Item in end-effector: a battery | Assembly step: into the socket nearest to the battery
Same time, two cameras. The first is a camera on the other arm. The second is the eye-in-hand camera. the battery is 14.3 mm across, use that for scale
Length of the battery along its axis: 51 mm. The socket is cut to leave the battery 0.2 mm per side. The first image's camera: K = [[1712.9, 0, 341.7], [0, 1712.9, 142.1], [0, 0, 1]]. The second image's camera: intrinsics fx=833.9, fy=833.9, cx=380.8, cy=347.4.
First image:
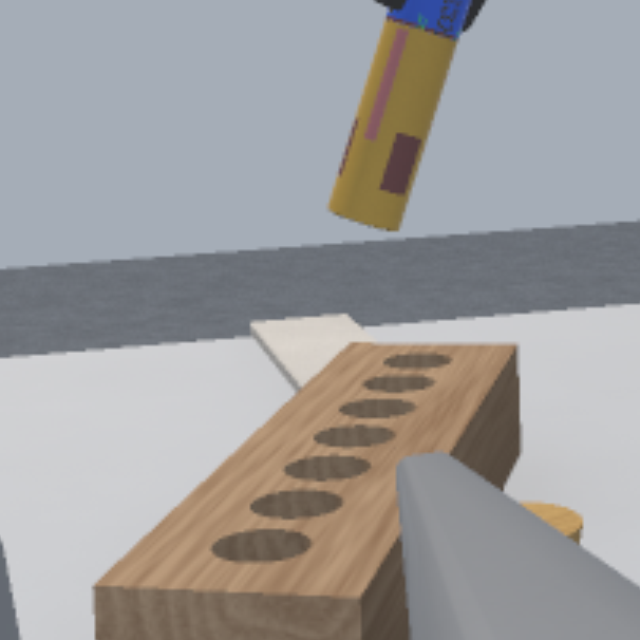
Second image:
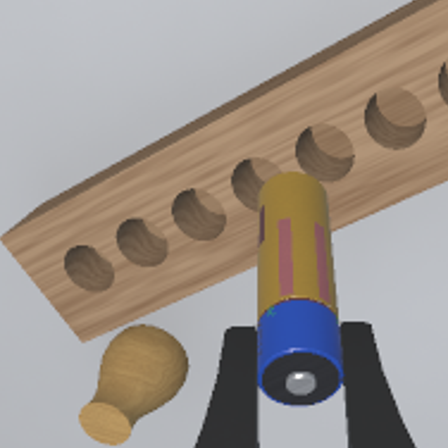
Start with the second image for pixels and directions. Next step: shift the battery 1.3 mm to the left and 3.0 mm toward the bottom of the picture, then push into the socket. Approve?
No. Tilt the battery's rear end 15° to the left and 13° toward the top of the picture, pivoting on its tip. Then make that move, and guide it straight in.
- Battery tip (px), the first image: [362, 220]
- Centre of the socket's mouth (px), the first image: [377, 408]
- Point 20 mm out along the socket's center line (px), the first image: [373, 304]
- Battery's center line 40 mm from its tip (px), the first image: [425, 18]
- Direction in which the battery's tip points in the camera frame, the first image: [-0.29, 0.95, 0.05]
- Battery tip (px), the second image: [293, 199]
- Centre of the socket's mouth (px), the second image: [324, 153]
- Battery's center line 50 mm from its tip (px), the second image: [300, 380]
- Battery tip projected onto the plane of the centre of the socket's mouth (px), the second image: [329, 141]
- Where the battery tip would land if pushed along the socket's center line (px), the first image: [370, 404]
